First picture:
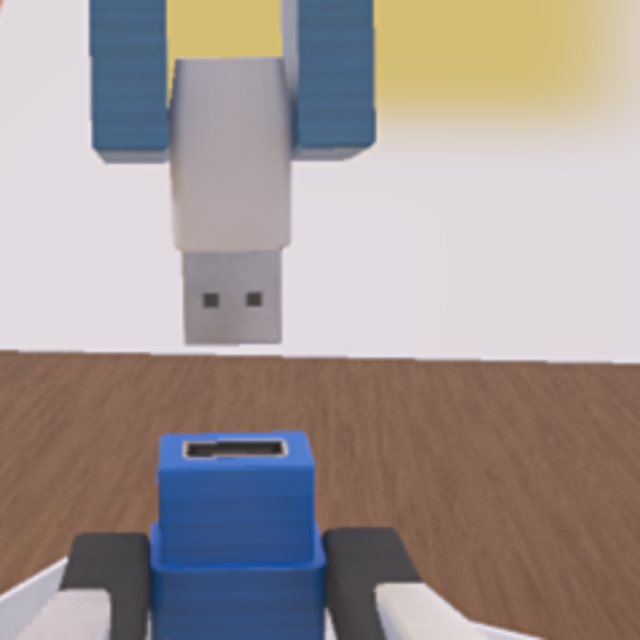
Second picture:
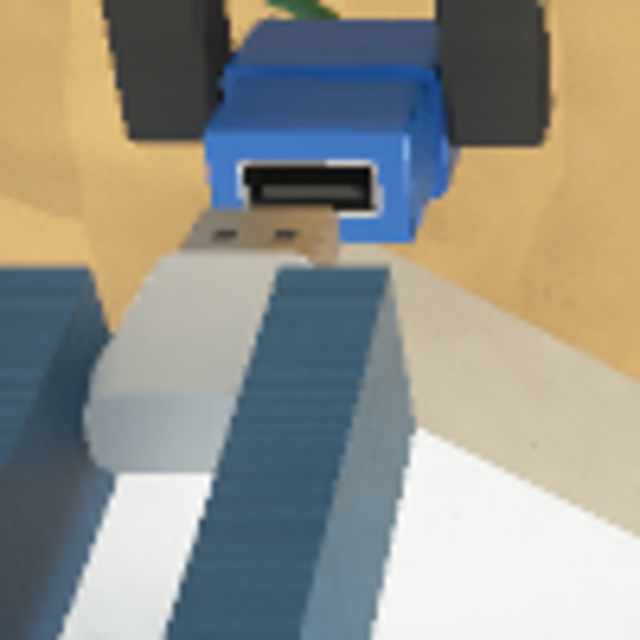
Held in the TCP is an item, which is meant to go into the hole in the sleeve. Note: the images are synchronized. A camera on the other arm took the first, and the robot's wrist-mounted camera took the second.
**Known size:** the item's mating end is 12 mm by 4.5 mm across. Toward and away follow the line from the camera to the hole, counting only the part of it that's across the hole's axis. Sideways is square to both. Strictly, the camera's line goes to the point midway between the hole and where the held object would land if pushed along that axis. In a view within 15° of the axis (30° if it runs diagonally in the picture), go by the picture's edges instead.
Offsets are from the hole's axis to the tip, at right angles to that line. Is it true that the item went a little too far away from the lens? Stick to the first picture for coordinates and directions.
No
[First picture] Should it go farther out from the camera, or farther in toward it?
Farther out from the camera, 3.5 mm.
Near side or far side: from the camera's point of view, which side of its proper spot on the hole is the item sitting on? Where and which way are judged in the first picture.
Near side
